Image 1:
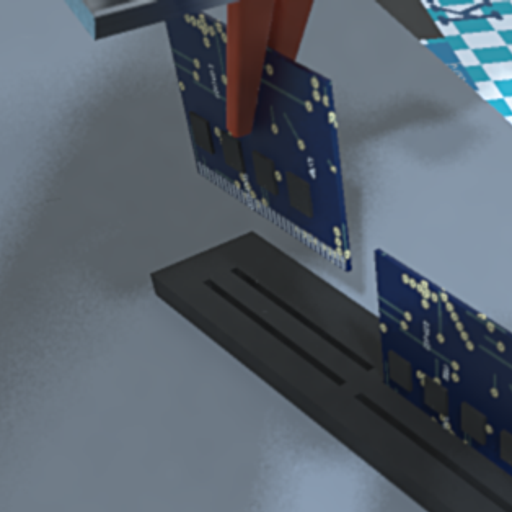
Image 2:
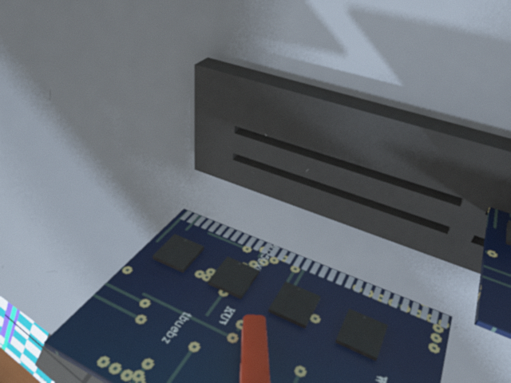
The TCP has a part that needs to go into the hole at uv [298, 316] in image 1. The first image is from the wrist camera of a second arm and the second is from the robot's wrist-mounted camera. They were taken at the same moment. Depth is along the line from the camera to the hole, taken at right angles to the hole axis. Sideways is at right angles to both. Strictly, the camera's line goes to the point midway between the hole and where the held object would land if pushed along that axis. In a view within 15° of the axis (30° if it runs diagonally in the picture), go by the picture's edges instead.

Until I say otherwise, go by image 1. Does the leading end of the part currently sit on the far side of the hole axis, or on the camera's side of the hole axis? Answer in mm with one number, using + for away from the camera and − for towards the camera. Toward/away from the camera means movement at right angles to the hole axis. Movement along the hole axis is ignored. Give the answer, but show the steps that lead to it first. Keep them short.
Image 1: leading end at (270, 219), hole at (298, 316)
Image 2: leading end at (304, 258), hole at (338, 163)
Let g be the gap along the axis, d the offset away from image 1's camera, and s the offset to the right in image 1
s ≈ -3.3 mm
In image 1 it looks 24.4 mm out along the axis: 0.83 g + 0.55 d = 24.4
In image 2 it looks 5.8 mm across the axis (right is positive): -0.97 d + 0.22 s = 5.8
Solving: g = 33.9 mm, d = -6.7 mm
=> -6.7
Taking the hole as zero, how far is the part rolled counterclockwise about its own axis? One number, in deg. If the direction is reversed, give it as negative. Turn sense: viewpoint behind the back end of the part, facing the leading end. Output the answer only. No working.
0
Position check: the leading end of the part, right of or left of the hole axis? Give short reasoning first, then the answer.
Leading end at (270, 219), hole at (298, 316)
Gap along the axis ≈ 33.8 mm
Pushed straight in, it lands at (288, 331)
Its miss has a component of 11.9 px left
Scale that way ≈ 3.57 px/mm
Offset = 11.9 / 3.57 = 3.3 mm
=> Left
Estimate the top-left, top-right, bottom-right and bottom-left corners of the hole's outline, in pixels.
(230, 270), (237, 267), (374, 366), (367, 370)
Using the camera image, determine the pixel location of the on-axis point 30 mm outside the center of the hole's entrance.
(283, 218)
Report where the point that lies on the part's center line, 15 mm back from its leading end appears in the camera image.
(261, 162)
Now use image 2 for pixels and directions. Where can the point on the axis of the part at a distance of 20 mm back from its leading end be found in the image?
(266, 321)
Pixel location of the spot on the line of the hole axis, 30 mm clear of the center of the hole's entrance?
(298, 222)
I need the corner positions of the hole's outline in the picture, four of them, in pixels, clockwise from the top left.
(235, 126), (462, 198), (459, 206), (235, 133)
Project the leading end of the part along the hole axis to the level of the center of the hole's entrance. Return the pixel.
(347, 186)
